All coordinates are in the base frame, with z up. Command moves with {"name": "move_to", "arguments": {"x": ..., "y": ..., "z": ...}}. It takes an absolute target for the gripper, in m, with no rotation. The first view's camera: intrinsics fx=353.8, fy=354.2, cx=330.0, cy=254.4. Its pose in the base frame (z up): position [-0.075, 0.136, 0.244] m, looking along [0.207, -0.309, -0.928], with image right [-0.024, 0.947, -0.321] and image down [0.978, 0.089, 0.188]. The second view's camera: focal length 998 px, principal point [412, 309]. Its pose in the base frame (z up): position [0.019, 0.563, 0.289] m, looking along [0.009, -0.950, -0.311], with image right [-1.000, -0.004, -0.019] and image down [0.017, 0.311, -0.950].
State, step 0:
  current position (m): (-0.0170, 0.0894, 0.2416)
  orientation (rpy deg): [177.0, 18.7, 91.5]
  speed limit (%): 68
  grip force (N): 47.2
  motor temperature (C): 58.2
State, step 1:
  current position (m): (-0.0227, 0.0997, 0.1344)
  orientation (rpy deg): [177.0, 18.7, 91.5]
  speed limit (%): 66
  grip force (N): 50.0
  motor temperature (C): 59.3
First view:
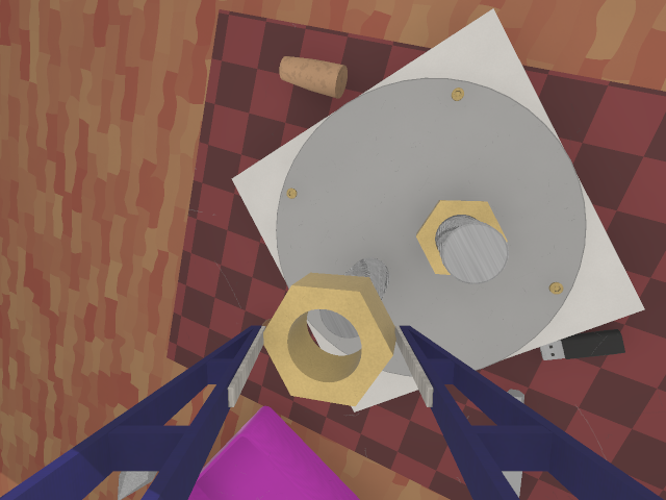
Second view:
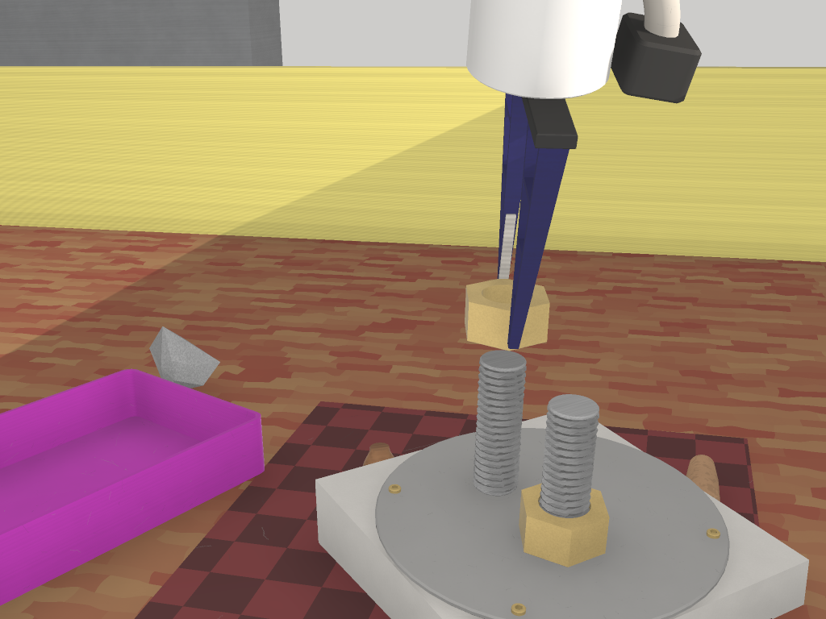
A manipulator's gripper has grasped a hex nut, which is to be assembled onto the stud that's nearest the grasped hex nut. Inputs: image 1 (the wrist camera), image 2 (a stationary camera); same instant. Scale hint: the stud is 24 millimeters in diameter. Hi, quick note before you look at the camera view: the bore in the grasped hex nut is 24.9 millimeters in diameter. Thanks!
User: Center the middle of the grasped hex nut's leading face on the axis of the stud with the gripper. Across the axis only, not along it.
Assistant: {"name": "move_to", "arguments": {"x": -0.0227, "y": 0.0995, "z": 0.1344}}
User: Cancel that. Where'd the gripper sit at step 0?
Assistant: (-0.0170, 0.0894, 0.2416)
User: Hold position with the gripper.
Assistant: {"name": "move_to", "arguments": {"x": -0.0227, "y": 0.0997, "z": 0.1344}}
